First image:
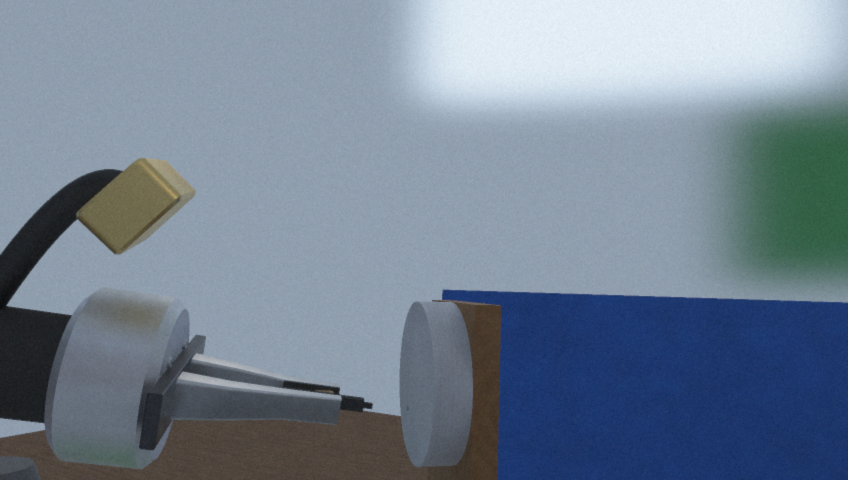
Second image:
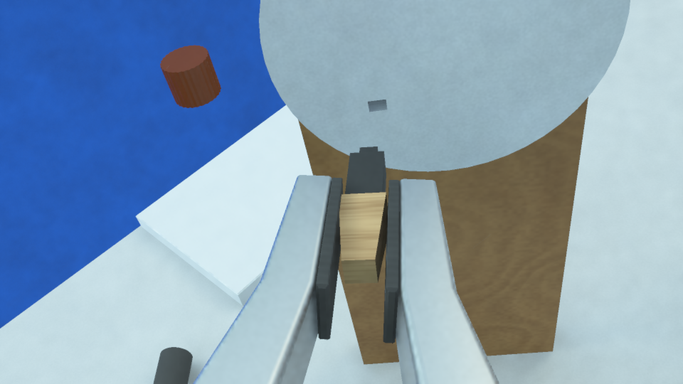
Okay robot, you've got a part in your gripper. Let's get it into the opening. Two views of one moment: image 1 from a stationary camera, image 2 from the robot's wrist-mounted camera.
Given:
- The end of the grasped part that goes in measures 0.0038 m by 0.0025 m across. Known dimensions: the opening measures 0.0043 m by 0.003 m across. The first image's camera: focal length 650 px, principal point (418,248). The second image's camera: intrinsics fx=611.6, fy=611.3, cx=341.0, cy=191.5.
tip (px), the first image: (372,406)
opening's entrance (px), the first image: (407,408)
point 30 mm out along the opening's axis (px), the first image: (347,409)
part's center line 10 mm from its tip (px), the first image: (352,403)
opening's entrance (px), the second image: (377,105)
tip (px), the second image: (369,151)
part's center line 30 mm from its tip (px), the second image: (361,247)
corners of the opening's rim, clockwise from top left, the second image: (367,101), (386,99), (387,109), (369,111)
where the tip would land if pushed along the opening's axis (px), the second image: (368,102)
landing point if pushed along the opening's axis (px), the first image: (406,405)
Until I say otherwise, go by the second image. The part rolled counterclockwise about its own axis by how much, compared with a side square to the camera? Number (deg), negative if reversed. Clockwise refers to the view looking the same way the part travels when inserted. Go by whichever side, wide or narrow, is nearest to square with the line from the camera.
+9.2
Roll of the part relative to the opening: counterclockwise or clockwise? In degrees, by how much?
clockwise, 2.1 degrees
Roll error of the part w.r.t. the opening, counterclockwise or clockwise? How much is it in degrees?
clockwise, 2.1 degrees
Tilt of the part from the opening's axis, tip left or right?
right
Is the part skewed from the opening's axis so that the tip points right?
yes
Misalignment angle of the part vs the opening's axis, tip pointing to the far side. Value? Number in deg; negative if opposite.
+7.1
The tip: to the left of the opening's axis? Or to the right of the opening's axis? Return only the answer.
left
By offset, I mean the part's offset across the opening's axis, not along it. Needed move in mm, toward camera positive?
-1.0 mm
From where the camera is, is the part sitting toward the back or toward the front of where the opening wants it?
front
